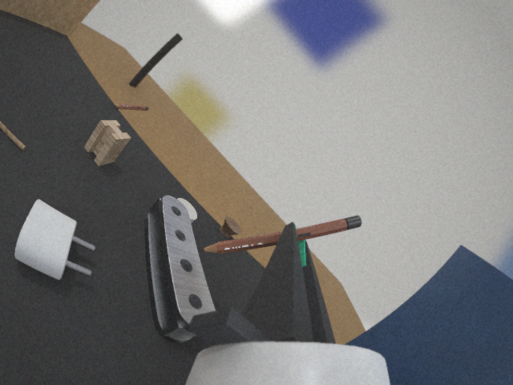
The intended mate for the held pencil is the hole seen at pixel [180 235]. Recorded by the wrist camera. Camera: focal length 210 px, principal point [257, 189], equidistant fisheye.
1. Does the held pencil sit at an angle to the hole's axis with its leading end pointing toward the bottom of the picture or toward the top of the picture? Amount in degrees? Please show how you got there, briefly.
Leading end at [200, 250]
50 mm back along its center line: [260, 241]
If it were straight, that would be at [244, 212]
The difference has a component of 33.2 px toward the bottom of the picture
At about 1.3 px/mm, that's 33.2 / 1.3 = 25.5 mm
Its rear end leans asin(25.5 / 50) = 31° that way, so its leading end points toward the top of the picture
Final answer: Up, 31 deg
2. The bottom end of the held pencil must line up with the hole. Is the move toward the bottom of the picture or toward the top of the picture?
Up
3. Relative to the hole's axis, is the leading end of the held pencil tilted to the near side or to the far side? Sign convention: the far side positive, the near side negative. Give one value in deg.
-5
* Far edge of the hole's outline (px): [183, 233]
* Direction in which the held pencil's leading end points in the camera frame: [-0.98, 0.18, 0.05]
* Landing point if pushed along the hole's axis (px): [195, 254]
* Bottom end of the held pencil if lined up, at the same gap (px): [185, 231]
